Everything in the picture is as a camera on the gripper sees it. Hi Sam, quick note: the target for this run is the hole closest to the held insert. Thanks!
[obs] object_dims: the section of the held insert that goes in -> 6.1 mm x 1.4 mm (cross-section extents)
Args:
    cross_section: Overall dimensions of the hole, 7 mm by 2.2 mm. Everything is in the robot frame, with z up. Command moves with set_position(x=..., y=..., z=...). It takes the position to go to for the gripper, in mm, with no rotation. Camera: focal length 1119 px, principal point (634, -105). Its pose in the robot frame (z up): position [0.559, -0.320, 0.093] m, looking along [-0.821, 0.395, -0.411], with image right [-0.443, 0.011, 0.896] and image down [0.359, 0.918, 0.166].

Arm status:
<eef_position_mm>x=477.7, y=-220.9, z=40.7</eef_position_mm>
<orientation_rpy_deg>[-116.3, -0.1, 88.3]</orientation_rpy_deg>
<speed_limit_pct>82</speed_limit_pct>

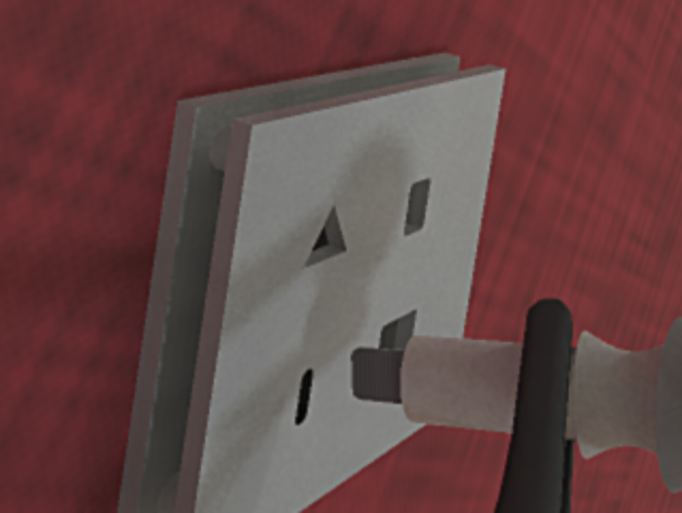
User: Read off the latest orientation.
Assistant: [-116.3, -0.1, 88.3]
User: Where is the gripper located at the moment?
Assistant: x=477.7, y=-220.9, z=40.7
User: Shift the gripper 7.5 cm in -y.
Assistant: set_position(x=477.7, y=-295.9, z=40.7)
